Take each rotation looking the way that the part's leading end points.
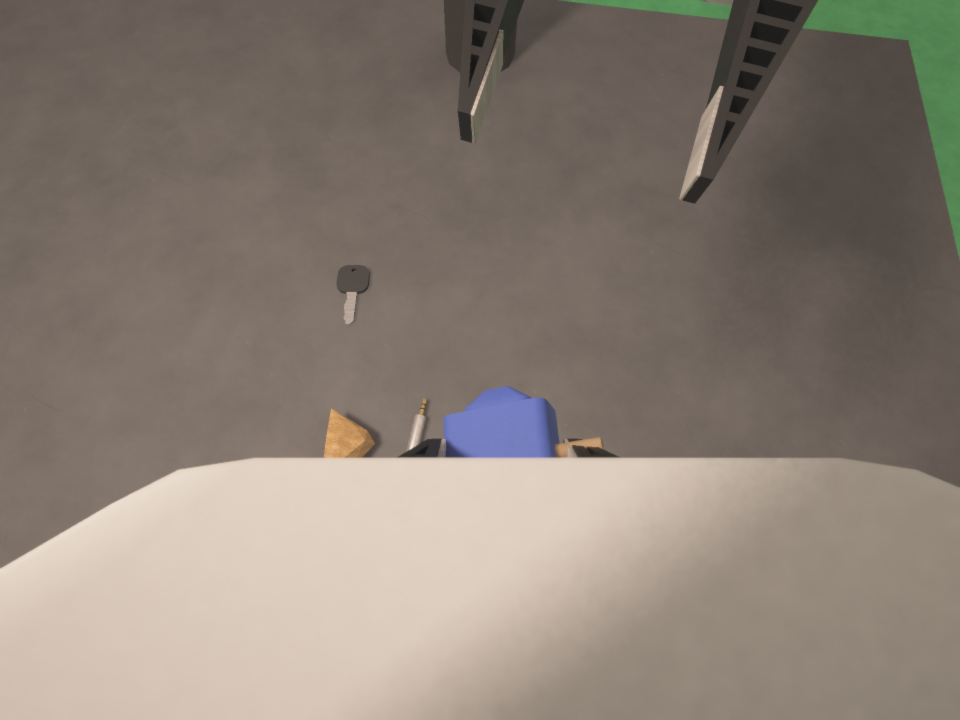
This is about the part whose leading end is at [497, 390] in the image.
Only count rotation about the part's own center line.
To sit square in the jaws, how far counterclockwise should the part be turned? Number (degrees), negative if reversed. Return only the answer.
-22
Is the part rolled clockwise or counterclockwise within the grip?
Counterclockwise
